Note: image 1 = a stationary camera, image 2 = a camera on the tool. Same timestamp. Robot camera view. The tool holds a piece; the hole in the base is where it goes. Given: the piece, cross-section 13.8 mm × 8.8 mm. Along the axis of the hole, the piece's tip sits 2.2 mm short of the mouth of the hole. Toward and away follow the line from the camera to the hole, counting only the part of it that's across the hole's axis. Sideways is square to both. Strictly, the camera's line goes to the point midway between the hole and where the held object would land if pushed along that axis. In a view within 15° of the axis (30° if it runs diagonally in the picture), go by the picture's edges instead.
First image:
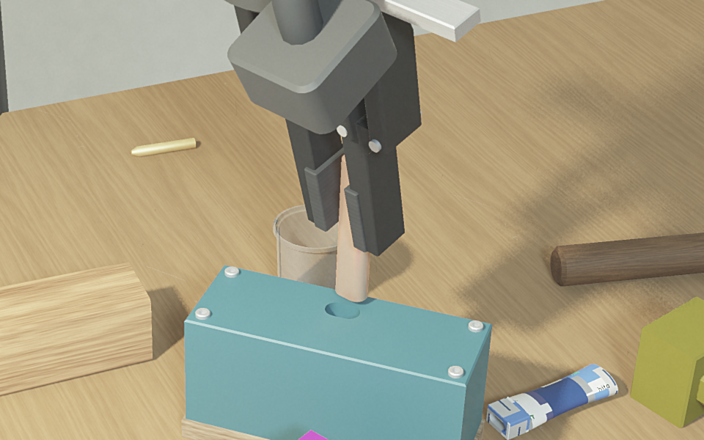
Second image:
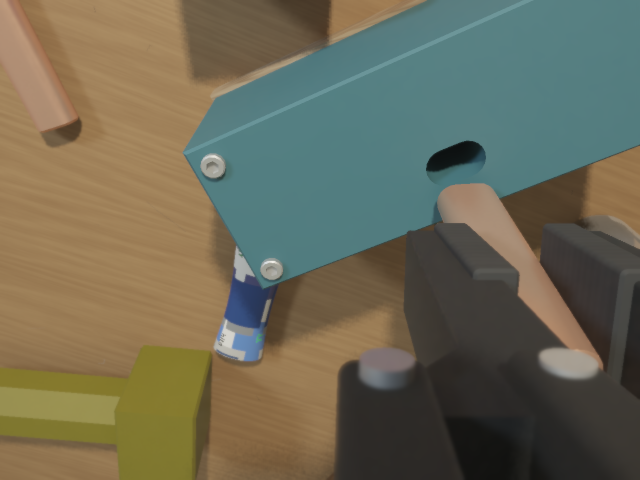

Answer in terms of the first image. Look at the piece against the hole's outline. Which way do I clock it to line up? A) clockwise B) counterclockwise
B
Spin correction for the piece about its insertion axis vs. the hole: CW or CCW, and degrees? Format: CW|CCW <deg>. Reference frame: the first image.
CCW 20.5
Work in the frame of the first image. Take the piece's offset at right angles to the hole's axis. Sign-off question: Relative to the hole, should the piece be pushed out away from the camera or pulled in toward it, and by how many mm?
In toward the camera, 8.1 mm
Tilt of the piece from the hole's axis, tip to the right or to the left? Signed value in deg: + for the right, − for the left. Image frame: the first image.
0.0
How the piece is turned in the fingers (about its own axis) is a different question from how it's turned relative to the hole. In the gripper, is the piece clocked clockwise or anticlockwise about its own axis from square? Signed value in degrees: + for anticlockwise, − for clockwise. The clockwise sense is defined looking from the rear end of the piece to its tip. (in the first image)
3.8
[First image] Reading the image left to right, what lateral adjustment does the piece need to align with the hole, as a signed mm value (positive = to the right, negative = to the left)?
-3.2 mm
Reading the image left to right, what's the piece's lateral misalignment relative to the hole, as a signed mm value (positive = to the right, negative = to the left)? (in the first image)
+3.2 mm
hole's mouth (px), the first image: (342, 310)
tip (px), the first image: (351, 294)
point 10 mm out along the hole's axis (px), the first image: (343, 289)
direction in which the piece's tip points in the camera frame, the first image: [-0.04, 0.85, 0.53]
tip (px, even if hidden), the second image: (465, 199)
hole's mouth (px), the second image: (455, 163)
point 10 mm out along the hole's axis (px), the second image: (464, 180)
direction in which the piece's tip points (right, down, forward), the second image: [0.00, -0.47, 0.88]
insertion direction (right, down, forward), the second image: [0.00, -0.47, 0.88]
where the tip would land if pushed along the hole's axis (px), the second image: (463, 195)
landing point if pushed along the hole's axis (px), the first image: (351, 299)
